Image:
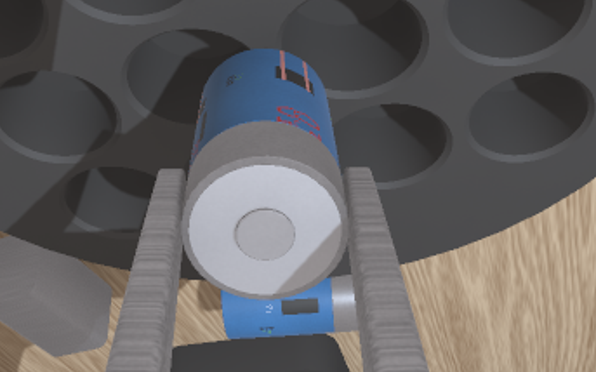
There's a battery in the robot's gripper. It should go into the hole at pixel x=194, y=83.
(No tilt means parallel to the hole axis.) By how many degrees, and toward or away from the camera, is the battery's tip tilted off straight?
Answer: 24 degrees, away from the camera.
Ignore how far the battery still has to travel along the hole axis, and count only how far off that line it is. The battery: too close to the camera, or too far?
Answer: Too far
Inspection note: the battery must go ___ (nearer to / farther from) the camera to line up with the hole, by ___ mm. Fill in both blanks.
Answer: Nearer to, 1.4 mm
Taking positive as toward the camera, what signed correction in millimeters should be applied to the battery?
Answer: +1.4 mm
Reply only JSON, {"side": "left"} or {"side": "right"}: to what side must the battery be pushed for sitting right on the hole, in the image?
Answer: {"side": "left"}
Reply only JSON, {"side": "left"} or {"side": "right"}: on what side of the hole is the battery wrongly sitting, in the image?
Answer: {"side": "right"}
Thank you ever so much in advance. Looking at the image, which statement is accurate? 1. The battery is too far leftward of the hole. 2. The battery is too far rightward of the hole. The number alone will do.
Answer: 2
